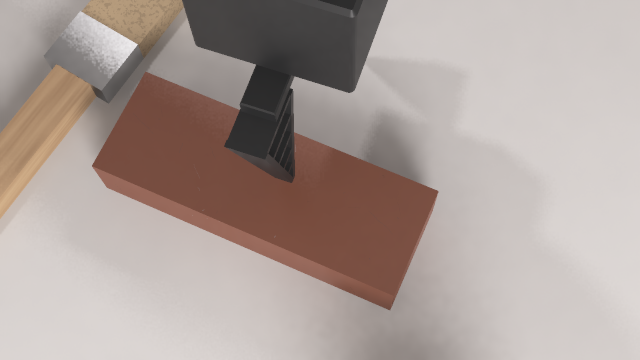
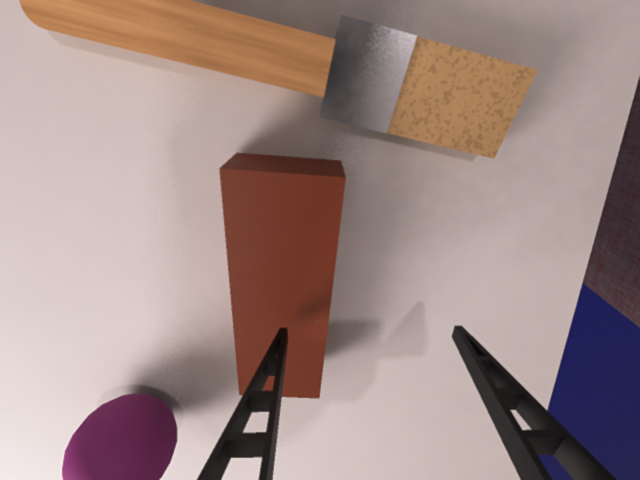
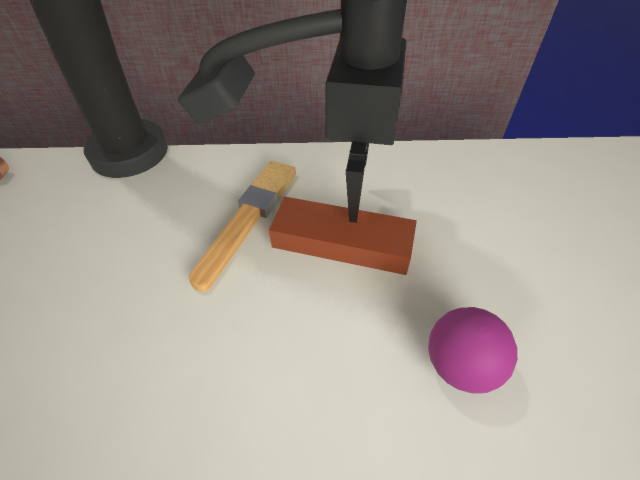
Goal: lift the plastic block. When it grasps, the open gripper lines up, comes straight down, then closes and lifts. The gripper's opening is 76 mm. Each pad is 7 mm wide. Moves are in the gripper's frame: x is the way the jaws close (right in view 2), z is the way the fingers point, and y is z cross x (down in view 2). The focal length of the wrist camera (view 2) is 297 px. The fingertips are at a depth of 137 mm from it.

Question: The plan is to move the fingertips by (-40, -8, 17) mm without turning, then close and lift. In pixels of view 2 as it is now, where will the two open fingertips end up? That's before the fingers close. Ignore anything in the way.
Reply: (210, 296) and (362, 294)

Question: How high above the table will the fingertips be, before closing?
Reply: 14 mm

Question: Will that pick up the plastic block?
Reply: Yes
